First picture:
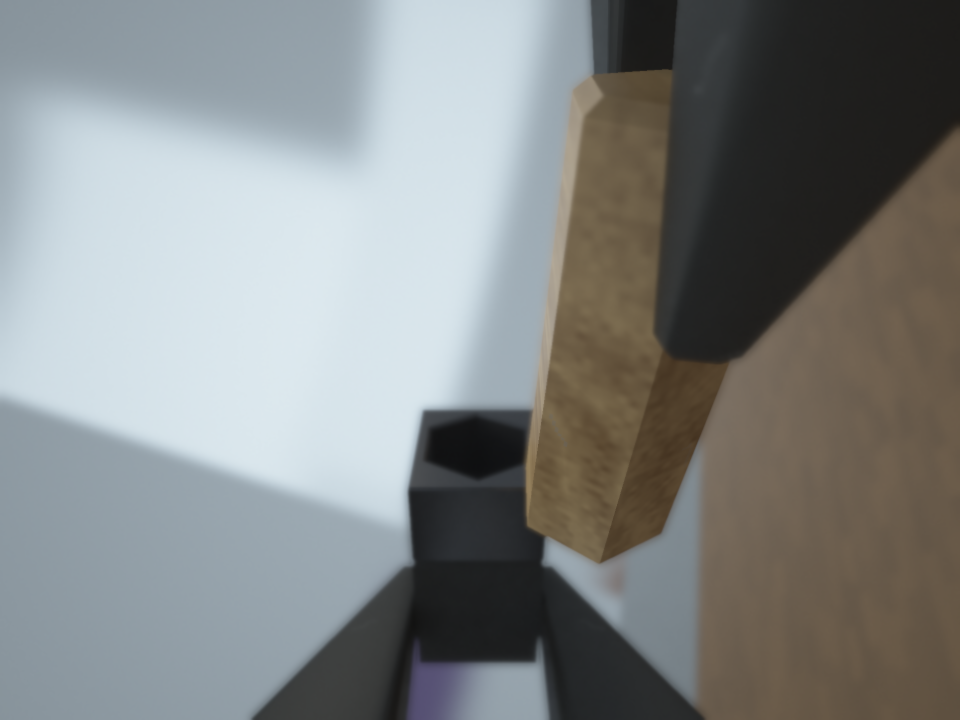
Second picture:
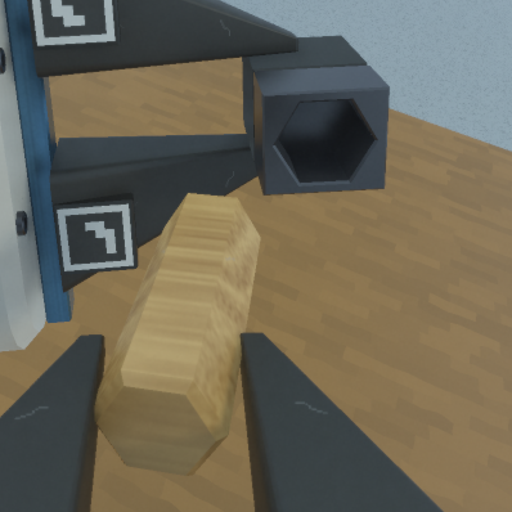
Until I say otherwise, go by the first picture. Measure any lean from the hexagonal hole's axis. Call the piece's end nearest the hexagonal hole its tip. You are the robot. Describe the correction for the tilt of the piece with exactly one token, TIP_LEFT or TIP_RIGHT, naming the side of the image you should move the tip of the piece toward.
TIP_RIGHT
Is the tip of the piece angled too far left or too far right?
Too far left
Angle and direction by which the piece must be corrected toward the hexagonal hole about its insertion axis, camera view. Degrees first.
3° counterclockwise
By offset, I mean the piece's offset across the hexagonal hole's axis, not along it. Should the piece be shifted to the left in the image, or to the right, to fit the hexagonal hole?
It should be shifted to the left.
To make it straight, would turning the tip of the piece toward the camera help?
Yes
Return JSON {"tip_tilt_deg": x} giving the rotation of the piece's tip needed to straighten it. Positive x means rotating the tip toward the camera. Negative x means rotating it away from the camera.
{"tip_tilt_deg": 12}
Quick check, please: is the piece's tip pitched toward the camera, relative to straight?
No
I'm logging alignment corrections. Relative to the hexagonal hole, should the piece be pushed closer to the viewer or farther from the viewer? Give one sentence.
It should be pushed farther from the viewer.
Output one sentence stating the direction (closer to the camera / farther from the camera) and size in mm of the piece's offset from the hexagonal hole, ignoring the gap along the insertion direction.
The piece is 20 mm closer to the camera.
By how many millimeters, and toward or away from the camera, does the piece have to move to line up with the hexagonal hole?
20 mm away from the camera.
